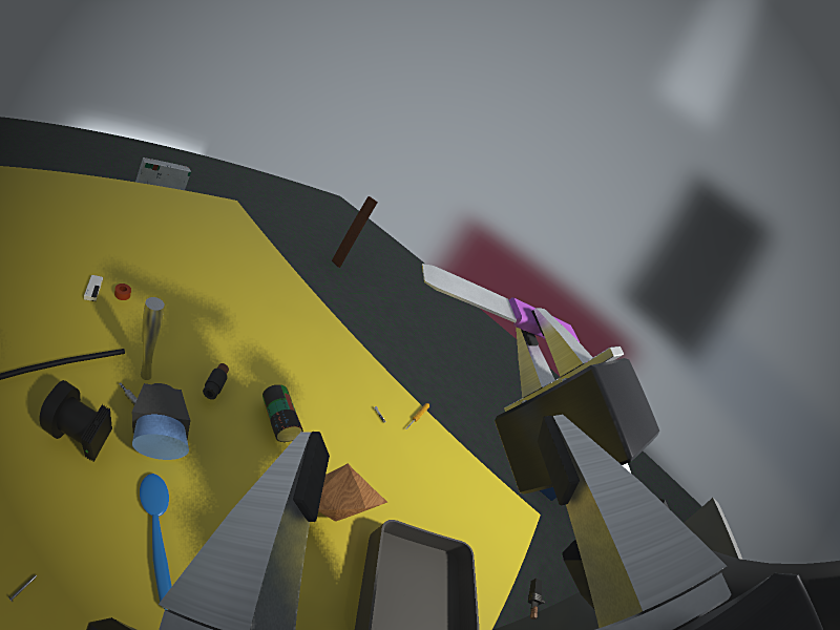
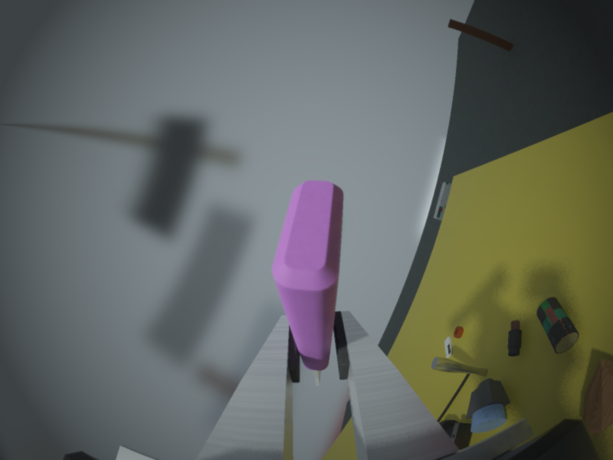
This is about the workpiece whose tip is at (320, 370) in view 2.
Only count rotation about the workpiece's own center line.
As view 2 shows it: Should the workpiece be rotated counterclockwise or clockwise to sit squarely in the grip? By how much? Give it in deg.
Counterclockwise, 10°

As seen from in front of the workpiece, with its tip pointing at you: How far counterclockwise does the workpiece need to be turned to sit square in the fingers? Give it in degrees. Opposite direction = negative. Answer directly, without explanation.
-10

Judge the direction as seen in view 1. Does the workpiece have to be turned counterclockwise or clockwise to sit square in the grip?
Clockwise
